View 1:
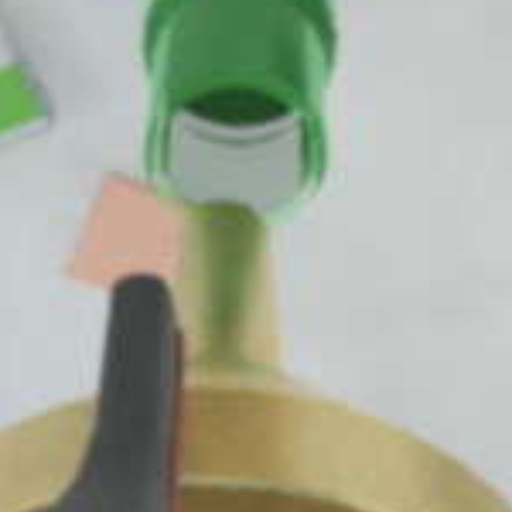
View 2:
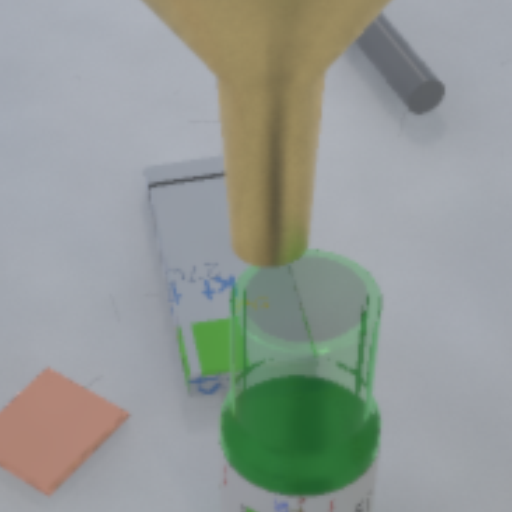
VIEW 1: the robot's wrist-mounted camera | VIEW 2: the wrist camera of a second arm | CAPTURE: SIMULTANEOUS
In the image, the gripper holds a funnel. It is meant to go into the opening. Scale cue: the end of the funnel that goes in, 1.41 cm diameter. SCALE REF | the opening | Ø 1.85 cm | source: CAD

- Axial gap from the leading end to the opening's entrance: 9.4 mm
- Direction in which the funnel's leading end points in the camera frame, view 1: [0.02, -0.70, 0.71]
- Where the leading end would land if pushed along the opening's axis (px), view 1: (225, 199)
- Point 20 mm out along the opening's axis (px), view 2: (310, 195)
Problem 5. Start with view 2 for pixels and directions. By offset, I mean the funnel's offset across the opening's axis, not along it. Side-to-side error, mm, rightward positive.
-5.4 mm
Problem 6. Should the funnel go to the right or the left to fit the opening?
It should go to the right.
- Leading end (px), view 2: (269, 241)
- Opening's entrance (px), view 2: (305, 298)
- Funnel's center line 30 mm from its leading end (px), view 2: (270, 70)
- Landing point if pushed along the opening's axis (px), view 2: (268, 287)
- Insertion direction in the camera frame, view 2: [0.14, 0.64, 0.75]
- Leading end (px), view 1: (223, 240)
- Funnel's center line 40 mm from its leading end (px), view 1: (215, 459)
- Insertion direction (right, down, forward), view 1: [0.02, -0.69, 0.72]
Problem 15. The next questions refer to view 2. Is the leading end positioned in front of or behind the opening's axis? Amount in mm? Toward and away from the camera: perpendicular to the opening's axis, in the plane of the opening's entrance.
Behind, 2.3 mm
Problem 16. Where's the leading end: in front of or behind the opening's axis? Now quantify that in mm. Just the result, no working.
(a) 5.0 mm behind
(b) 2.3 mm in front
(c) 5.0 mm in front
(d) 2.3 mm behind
d
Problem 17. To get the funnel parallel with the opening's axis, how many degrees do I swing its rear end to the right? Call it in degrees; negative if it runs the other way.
1
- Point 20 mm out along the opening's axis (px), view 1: (233, 247)
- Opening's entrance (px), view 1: (236, 157)
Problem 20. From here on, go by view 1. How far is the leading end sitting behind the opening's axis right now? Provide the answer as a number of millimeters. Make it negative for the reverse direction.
5.8
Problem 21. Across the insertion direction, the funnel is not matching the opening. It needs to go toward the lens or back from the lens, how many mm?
Toward the lens, 5.8 mm.
